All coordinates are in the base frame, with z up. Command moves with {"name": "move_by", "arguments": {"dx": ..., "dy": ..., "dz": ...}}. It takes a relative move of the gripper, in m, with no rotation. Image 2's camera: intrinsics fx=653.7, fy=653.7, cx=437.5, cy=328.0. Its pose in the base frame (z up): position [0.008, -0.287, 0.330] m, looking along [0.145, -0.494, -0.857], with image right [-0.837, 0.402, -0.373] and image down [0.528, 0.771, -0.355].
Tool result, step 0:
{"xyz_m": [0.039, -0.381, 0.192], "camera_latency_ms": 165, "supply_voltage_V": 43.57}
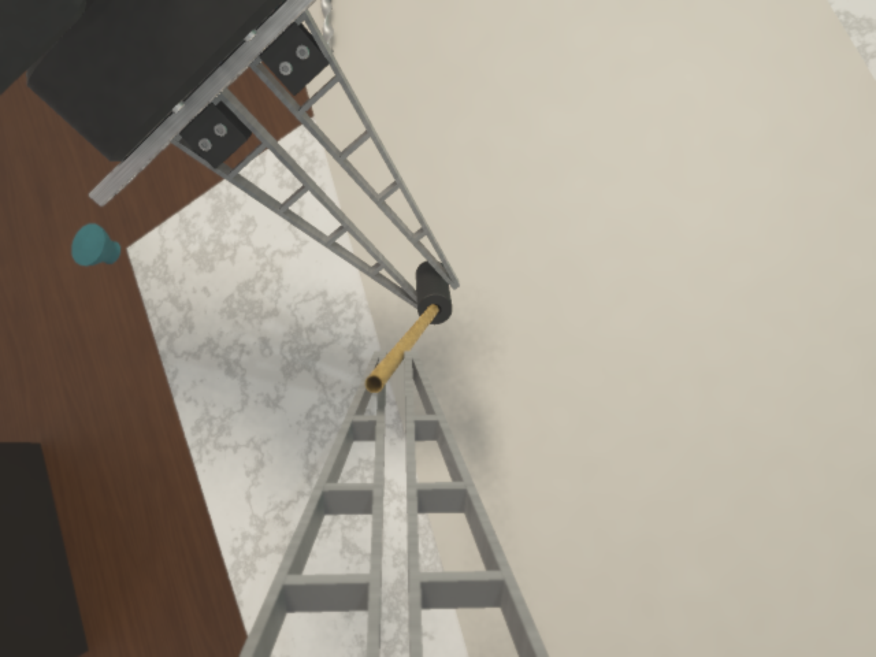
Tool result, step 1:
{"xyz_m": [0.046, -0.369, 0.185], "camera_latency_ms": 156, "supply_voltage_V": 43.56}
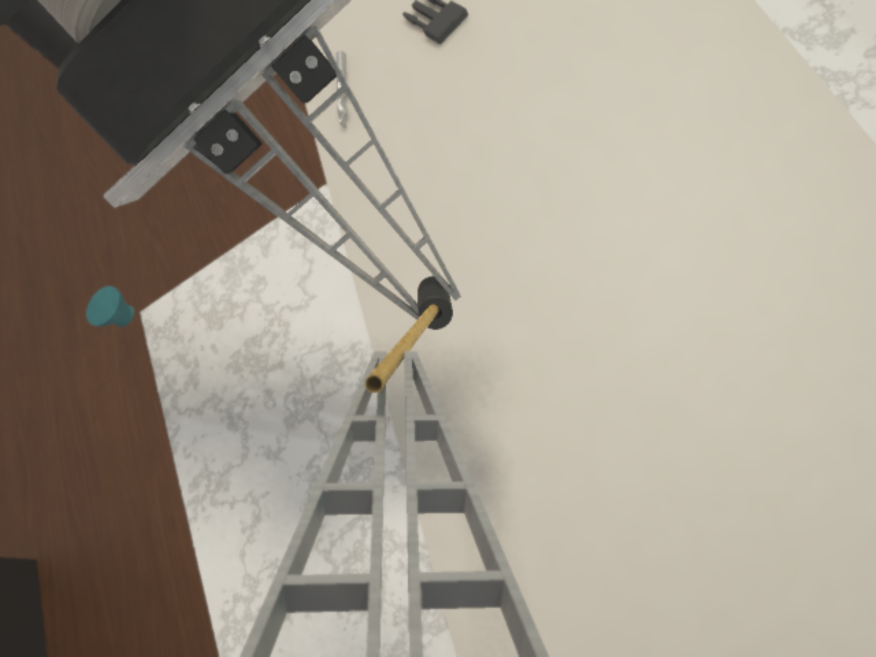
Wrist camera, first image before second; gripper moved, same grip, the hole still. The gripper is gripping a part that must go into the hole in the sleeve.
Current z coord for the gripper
0.185

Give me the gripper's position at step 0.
[0.039, -0.381, 0.192]

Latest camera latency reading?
156 ms

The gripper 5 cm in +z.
{"name": "move_by", "arguments": {"dx": 0.000, "dy": 0.000, "dz": 0.050}}
